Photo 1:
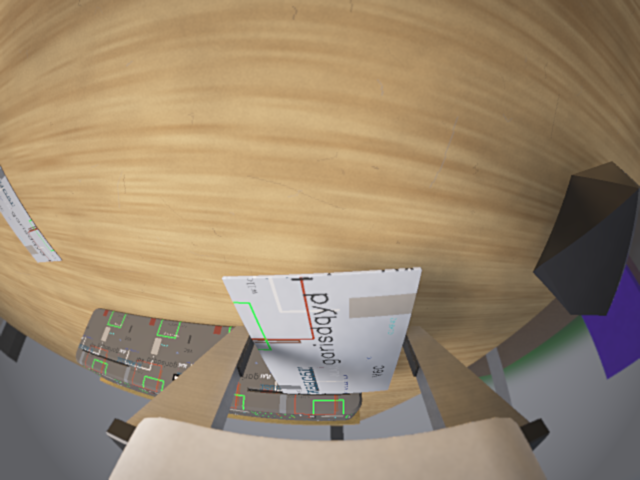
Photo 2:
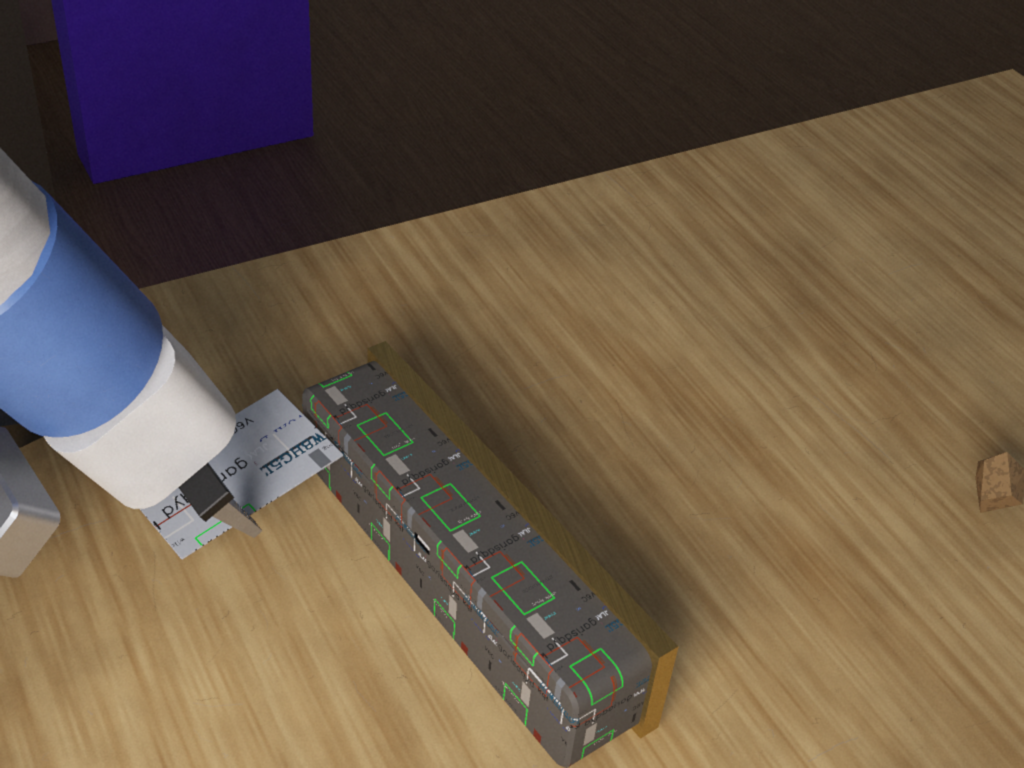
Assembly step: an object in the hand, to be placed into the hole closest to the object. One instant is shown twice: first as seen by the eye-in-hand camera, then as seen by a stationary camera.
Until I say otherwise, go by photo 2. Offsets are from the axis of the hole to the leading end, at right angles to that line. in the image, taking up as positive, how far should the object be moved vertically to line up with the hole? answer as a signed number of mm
-15.1 mm
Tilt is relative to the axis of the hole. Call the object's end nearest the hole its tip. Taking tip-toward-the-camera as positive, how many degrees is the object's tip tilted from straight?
4 degrees
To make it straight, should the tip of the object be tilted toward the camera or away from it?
The tip should be tilted 4° away from the camera.
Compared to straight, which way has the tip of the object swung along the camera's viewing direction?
Toward the camera
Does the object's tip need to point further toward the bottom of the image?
Yes
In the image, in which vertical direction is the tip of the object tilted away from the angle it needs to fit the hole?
Up
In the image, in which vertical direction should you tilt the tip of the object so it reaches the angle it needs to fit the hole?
Down
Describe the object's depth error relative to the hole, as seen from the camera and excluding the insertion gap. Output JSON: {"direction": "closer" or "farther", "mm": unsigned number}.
{"direction": "farther", "mm": 12.5}
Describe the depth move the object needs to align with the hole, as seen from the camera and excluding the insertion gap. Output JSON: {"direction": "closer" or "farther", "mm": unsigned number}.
{"direction": "closer", "mm": 12.5}
